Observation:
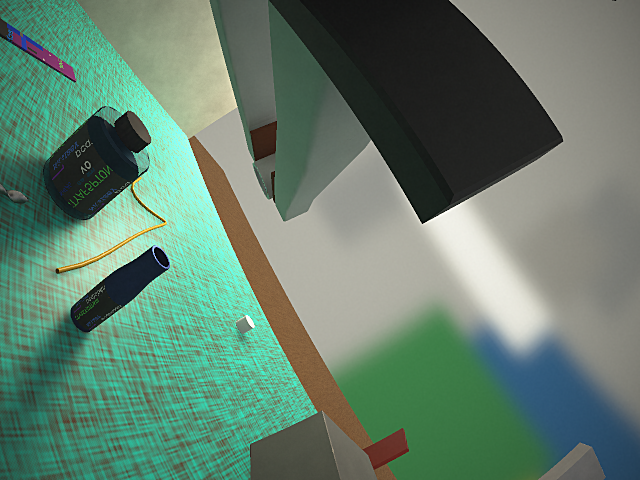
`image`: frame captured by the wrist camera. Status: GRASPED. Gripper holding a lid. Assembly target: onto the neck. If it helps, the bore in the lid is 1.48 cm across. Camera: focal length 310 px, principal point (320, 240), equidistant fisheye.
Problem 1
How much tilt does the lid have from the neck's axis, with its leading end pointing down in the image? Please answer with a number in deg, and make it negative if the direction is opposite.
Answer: -9
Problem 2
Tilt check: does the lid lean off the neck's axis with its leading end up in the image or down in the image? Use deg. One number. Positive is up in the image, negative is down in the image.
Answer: 9
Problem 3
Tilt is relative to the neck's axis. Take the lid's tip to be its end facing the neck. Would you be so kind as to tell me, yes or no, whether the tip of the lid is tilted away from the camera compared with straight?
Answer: No
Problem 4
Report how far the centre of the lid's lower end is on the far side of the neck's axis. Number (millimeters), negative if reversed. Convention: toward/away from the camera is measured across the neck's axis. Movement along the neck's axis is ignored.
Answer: -6.0
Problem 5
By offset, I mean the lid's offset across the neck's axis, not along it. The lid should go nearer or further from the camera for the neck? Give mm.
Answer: Further, 6.0 mm.
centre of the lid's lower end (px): (260, 181)
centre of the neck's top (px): (161, 256)
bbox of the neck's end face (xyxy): [152, 244, 170, 269]
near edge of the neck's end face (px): (156, 260)
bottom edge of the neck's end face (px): (169, 268)
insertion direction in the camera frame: [-0.85, 0.53, -0.02]
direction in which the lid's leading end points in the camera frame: [-0.88, 0.42, -0.20]
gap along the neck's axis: 63.3 mm
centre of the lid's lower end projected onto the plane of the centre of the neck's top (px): (153, 254)
